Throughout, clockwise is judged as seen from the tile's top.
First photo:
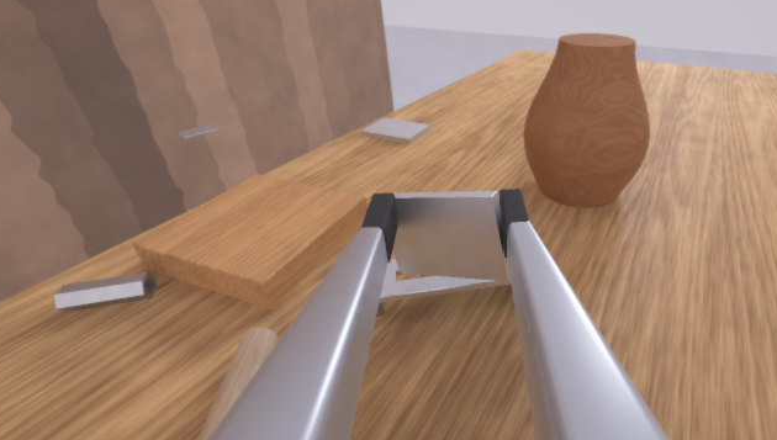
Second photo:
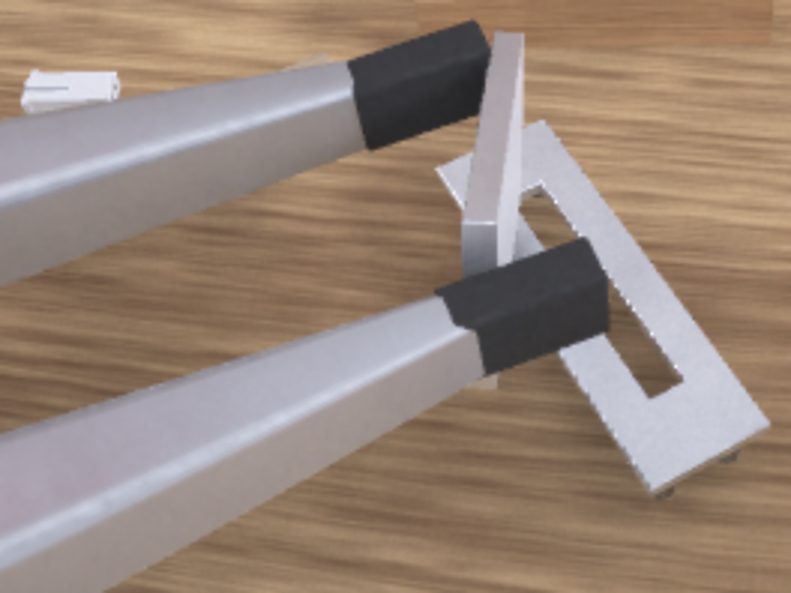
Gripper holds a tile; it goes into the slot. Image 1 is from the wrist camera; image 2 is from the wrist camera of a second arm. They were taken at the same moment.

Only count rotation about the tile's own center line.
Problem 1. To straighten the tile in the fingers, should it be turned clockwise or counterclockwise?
counterclockwise

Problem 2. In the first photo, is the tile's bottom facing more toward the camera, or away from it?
away

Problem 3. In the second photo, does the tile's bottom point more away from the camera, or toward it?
away
